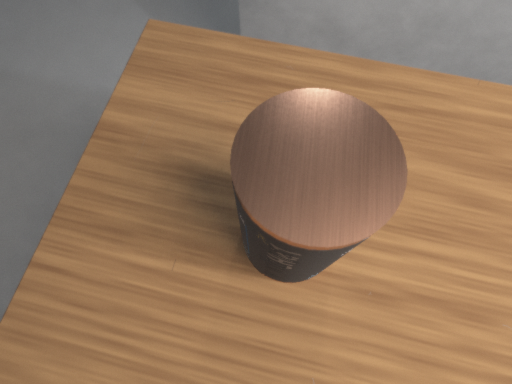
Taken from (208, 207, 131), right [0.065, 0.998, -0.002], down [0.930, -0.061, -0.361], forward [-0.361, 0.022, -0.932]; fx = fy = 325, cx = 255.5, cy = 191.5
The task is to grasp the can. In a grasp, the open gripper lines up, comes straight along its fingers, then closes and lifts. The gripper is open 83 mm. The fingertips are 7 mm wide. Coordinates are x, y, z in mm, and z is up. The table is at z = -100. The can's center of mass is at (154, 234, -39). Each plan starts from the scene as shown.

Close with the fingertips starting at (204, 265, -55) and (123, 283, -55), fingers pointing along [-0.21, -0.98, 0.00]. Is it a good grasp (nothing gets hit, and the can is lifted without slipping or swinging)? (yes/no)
no

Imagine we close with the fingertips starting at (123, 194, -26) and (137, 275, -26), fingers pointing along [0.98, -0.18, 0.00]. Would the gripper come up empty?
Yes

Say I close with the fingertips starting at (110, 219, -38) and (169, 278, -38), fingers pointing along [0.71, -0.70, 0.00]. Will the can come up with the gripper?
No

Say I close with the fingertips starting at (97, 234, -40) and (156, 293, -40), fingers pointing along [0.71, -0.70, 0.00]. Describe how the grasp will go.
The fingers miss it, and close on air.
